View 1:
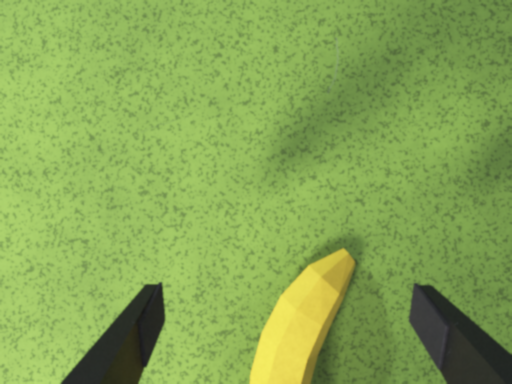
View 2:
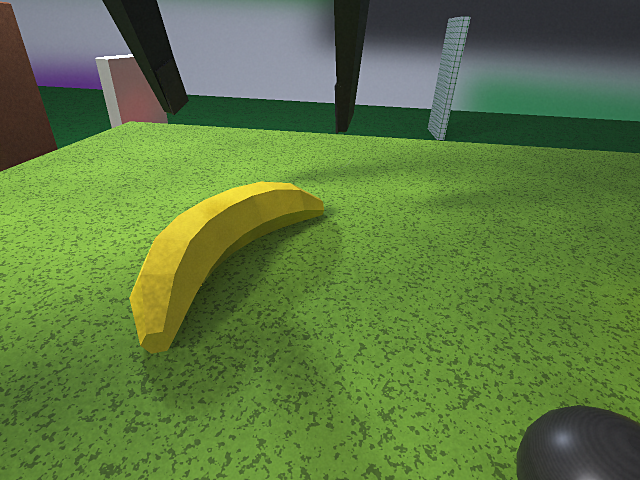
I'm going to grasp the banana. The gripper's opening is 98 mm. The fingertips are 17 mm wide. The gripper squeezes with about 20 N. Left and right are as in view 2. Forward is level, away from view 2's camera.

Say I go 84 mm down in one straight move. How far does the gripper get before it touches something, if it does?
About 59 mm
